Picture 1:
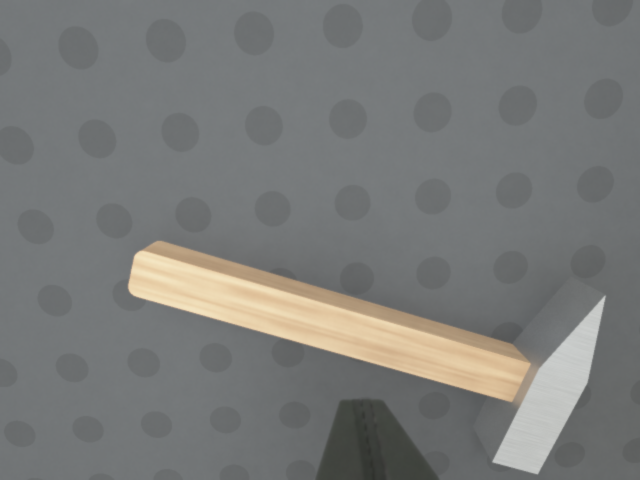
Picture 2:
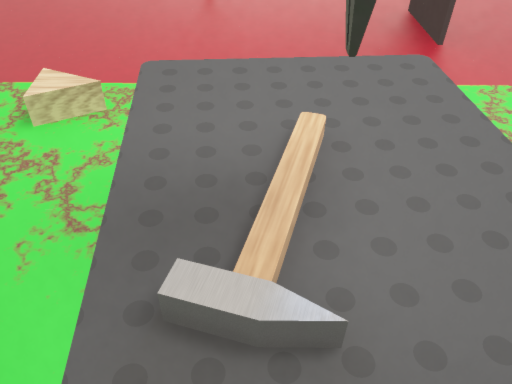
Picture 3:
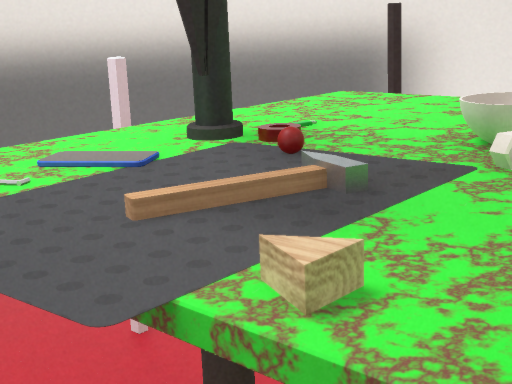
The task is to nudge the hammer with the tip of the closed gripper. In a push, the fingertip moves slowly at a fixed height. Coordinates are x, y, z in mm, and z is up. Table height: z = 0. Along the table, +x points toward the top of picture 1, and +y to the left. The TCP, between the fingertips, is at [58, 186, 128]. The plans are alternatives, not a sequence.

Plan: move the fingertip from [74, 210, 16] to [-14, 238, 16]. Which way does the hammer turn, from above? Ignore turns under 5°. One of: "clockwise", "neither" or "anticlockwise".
anticlockwise

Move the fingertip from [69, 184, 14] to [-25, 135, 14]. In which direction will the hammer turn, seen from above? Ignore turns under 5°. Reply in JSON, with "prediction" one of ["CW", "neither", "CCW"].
{"prediction": "CCW"}

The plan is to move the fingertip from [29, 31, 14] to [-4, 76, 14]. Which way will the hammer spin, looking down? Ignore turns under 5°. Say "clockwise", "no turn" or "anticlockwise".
anticlockwise

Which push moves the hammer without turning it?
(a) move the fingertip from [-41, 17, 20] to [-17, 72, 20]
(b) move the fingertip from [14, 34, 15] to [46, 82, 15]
(a)

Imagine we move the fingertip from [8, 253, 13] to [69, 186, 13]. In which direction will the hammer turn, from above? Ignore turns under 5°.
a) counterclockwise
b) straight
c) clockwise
c

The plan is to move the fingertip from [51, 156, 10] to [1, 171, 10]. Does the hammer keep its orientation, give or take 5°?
No.

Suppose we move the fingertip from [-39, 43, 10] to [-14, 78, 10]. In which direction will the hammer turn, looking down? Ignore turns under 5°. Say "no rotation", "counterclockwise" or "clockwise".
no rotation
